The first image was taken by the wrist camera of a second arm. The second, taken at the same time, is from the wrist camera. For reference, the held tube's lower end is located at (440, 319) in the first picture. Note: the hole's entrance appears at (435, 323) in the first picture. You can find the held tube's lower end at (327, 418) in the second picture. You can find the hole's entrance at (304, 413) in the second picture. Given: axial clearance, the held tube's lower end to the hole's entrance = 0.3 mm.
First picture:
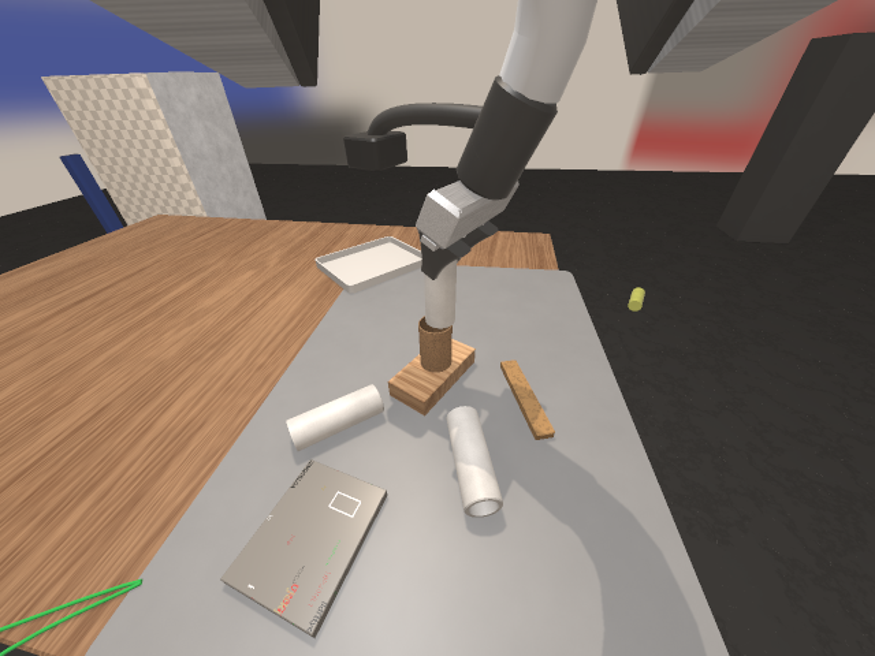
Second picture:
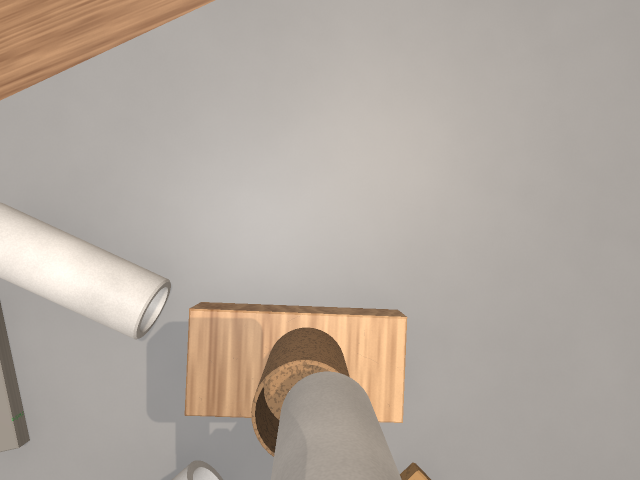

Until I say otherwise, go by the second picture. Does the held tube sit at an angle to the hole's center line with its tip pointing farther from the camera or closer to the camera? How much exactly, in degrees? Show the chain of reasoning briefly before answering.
If it were straight, the held tube would be seen about 23° from end-on
It's seen about 23° from end-on
Its tail end leans 23 - 23 = 0°
Final answer: 0°

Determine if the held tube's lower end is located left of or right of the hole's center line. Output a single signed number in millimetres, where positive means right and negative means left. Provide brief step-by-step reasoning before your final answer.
Tip at (327, 418), hole at (304, 413)
Gap along the axis ≈ 0.3 mm
Pushed straight in, it lands at (326, 417)
Its miss has a component of 22.2 px right
Scale that way ≈ 2.95 px/mm
Offset = 22.2 / 2.95 = 7.5 mm
Final answer: 7.5

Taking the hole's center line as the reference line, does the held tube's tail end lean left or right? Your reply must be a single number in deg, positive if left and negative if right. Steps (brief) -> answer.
Tip at (327, 418)
30 mm back along its center line: (332, 464)
If it were straight, that would be at (331, 464)
The difference has a component of 1.2 px right
At about 3.73 px/mm, that's 1.2 / 3.73 = 0.3 mm
Its tail end leans asin(0.3 / 30) = 1° that way, so its tip points left
Final answer: -1

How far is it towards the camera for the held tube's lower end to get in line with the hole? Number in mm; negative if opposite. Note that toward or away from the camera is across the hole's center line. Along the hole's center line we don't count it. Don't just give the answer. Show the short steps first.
The second picture: tip at (327, 418), hole at (304, 413)
The first picture: tip at (440, 319), hole at (435, 323)
Let g be the gap along the axis, d the offset away from the second picture's camera, and s the offset to the right in the second picture
s ≈ 7.5 mm
In the second picture it looks 1.2 mm out along the axis: 0.37 g + 0.93 d - 0.06 s = 1.2
In the first picture it looks 3.5 mm out along the axis: 0.81 g - 0.32 d + 0.49 s = 3.5
Solving: g = 0.4 mm, d = 1.6 mm
Final answer: 1.6
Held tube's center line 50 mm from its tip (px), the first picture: (440, 277)
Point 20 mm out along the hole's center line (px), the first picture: (434, 307)
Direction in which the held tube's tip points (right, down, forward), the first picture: [0.01, 0.80, 0.60]
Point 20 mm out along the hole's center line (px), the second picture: (303, 441)
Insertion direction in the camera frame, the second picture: [-0.02, 0.00, 1.00]
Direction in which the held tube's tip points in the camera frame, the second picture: [-0.03, 0.00, 1.00]
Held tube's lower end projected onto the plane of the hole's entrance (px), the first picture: (440, 319)
